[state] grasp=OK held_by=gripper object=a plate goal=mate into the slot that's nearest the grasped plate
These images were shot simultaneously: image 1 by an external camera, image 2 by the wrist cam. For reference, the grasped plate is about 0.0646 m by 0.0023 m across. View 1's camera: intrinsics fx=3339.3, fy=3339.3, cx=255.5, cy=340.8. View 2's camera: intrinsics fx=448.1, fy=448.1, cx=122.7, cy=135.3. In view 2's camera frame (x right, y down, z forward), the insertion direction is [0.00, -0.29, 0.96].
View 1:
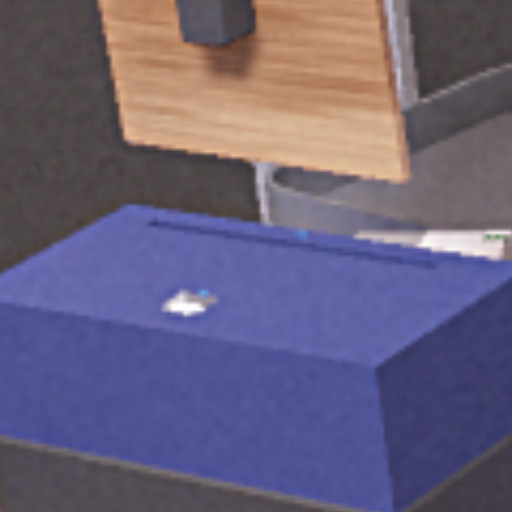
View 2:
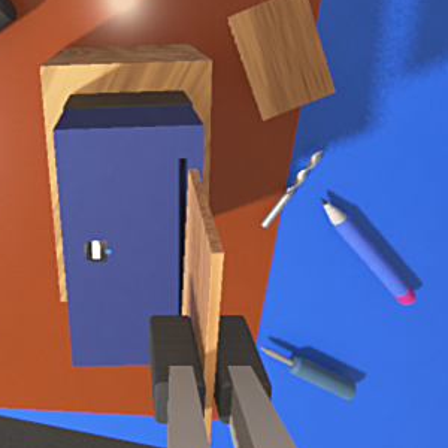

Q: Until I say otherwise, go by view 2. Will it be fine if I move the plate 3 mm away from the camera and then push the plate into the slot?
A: Not yet. Swing the plate's tail end 2.4° right, pivoting on its leading end. Twist it 2.0° counterclockwise, as seen from its tail end. Then make that move, and push it straight in.
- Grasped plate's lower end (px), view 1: x=264, y=159
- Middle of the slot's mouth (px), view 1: x=289, y=243
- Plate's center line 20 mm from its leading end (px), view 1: x=246, y=54
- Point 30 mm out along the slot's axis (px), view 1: x=268, y=86
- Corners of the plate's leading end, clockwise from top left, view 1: x=127, y=142, x=135, y=137, x=409, y=177, x=401, y=182
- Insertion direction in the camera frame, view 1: [0.13, 0.92, 0.38]
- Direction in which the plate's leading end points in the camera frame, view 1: [0.16, 0.90, 0.40]
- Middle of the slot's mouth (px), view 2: x=182, y=248
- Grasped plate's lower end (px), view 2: x=188, y=268
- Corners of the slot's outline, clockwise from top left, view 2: x=178, y=158, x=187, y=157, x=186, y=328, x=178, y=328
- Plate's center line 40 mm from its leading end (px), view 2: x=205, y=374
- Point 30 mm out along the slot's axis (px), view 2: x=196, y=307
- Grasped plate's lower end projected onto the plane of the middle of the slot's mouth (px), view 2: x=181, y=241
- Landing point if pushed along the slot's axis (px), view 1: x=275, y=242
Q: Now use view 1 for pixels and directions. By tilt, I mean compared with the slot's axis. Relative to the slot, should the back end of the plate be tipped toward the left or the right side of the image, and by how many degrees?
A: Toward the right side, 1.7 degrees
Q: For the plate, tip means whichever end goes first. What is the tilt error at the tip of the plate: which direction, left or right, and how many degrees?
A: Right, 1.7°
